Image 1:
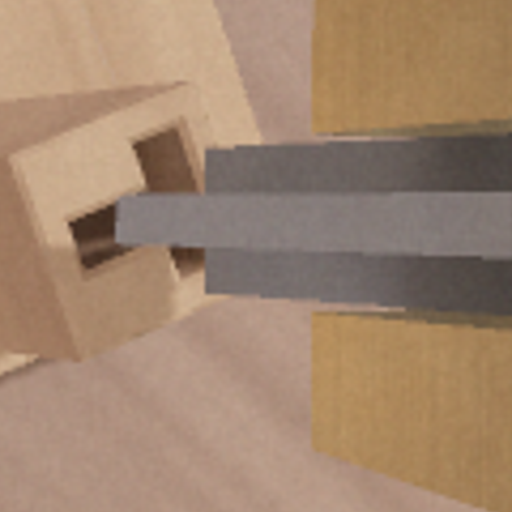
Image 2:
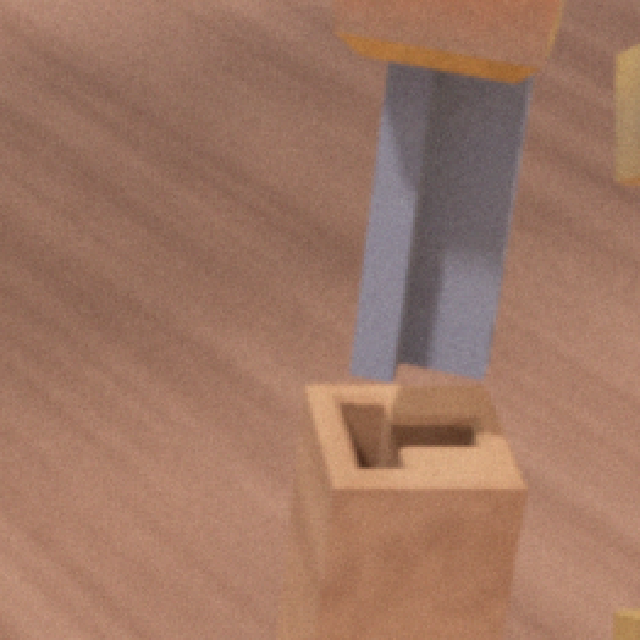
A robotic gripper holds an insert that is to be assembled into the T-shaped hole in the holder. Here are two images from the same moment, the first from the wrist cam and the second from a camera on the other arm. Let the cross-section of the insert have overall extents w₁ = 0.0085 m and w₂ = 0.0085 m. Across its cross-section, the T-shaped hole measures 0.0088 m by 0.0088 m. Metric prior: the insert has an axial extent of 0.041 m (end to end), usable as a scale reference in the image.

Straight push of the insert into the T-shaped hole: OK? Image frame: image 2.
Not yet. Twist the insert 22° anticlockwise, as seen from its rear end. Then slide it straight in.
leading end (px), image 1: (183,220)
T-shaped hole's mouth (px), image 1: (142,220)
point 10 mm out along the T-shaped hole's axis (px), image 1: (216,220)
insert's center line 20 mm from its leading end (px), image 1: (353,222)
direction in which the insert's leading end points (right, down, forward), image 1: [-0.36, 0.02, 0.93]
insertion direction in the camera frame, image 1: [-0.36, 0.02, 0.93]
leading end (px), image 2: (424,358)
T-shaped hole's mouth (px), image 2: (413,431)
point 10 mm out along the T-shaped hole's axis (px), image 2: (431,302)
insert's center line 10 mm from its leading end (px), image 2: (443,224)
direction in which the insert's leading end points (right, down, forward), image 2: [-0.10, 0.87, 0.48]
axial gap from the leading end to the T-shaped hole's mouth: 6 mm
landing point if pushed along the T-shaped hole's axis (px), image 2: (414,431)
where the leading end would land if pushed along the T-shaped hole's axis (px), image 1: (141,219)
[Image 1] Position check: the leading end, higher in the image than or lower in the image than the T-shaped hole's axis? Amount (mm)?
0 mm
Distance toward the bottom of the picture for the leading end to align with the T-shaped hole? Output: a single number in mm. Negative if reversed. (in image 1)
0
